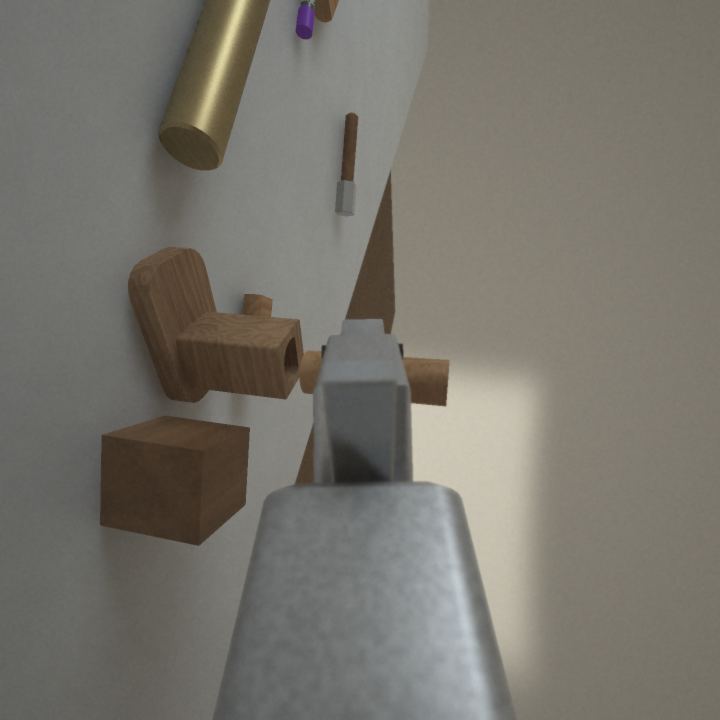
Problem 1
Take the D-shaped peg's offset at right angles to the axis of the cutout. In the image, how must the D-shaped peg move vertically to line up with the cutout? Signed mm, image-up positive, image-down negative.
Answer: +4.6 mm
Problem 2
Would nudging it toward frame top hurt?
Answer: No
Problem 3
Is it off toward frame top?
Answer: No
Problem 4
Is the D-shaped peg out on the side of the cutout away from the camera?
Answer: No
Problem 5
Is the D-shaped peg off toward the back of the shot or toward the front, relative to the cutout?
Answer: Toward the front
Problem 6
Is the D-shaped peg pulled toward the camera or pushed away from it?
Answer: pulled
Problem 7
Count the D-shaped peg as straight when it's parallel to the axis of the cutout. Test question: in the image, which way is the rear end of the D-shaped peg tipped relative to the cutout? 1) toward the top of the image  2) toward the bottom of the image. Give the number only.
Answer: 1
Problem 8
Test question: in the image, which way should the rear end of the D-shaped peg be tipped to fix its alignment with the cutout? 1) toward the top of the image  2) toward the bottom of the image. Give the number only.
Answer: 2
